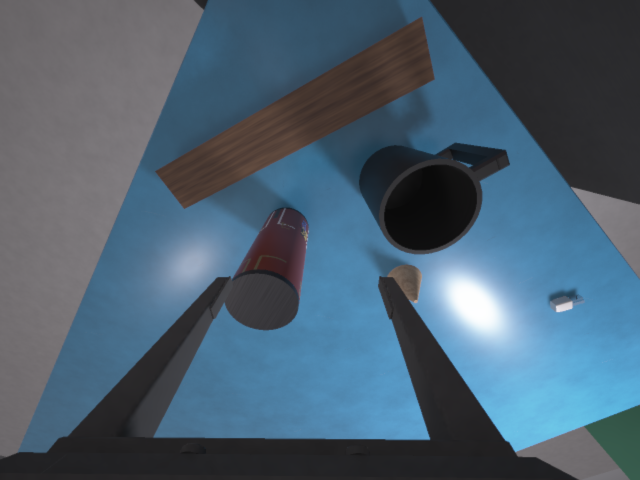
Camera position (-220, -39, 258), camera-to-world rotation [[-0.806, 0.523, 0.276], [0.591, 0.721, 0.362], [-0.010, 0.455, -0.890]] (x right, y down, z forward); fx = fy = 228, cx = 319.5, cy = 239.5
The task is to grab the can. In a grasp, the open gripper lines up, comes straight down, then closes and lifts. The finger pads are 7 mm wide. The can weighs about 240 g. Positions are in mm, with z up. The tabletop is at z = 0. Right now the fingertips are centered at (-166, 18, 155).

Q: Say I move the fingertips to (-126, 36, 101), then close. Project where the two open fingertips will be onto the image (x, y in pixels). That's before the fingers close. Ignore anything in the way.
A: (236, 277) and (333, 277)

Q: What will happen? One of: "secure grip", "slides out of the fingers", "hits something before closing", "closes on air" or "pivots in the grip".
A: secure grip

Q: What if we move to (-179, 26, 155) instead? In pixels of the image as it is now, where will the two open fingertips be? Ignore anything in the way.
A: (259, 278) and (406, 278)

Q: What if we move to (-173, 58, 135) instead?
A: (291, 295) and (410, 295)
